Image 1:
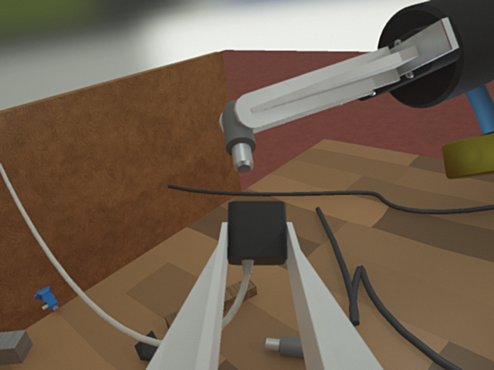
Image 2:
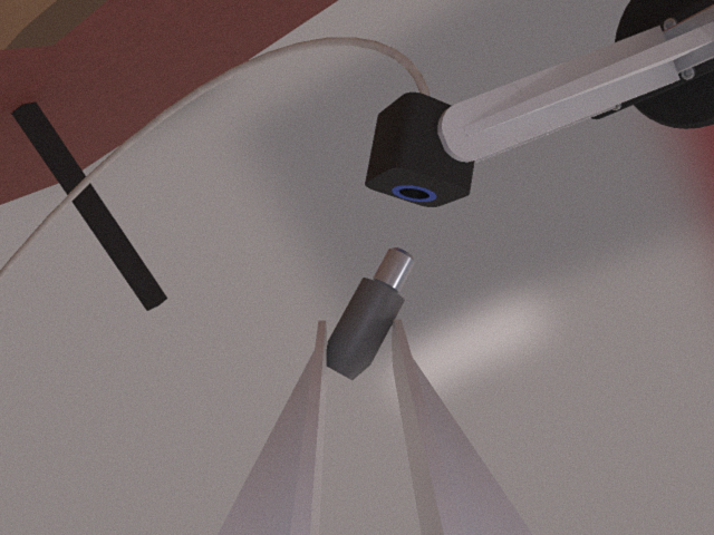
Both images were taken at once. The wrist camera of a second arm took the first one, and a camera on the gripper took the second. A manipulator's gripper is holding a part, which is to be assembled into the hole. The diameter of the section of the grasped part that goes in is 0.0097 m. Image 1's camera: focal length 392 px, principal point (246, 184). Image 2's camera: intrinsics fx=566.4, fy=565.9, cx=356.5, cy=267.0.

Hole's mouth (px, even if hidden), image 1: (247, 208)
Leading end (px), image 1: (244, 168)
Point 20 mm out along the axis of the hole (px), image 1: (247, 169)
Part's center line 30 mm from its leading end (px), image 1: (237, 125)
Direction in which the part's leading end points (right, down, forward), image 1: [0.12, 0.80, -0.58]
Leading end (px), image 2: (403, 252)
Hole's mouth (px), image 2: (414, 193)
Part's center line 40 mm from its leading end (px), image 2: (344, 361)
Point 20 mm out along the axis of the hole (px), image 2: (404, 251)
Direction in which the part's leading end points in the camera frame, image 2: [0.48, -0.86, 0.17]
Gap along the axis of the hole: 20 mm
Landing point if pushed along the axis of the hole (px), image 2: (413, 195)
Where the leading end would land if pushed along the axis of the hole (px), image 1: (244, 207)
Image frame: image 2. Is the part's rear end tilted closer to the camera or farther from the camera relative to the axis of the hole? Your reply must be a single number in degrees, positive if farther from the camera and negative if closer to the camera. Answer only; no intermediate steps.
-1
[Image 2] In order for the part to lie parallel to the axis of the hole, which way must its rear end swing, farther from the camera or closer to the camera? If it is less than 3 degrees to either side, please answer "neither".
neither
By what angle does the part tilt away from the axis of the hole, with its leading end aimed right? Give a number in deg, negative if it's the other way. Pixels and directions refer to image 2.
18
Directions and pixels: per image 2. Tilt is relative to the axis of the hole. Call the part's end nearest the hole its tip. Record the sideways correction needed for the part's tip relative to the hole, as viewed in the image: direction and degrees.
Left, 18°
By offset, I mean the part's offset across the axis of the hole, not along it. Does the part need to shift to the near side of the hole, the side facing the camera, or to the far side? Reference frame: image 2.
near
